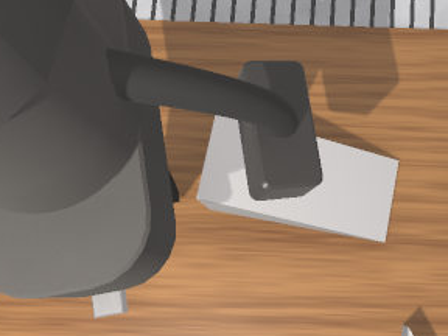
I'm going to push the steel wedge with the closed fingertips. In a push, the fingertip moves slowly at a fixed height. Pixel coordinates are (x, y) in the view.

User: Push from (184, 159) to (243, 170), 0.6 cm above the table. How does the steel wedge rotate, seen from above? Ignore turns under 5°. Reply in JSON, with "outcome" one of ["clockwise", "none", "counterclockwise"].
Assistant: {"outcome": "none"}
